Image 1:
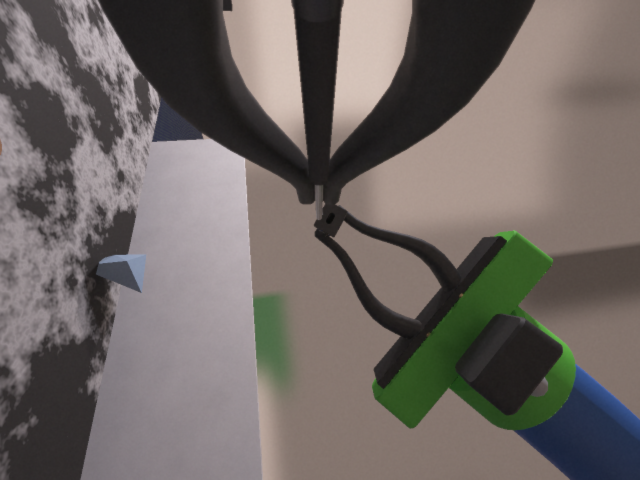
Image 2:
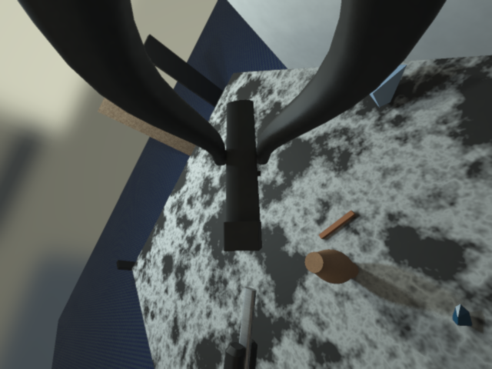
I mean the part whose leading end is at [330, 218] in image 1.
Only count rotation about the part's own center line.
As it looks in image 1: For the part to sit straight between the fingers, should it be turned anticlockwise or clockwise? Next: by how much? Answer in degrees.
Clockwise, 10°
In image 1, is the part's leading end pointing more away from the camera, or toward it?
Toward
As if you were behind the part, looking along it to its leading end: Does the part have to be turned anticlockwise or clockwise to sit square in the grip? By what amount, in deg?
Anticlockwise, 10°
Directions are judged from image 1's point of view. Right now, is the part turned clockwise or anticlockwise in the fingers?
Anticlockwise
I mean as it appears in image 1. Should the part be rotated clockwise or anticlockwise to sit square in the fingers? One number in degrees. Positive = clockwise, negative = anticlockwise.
10
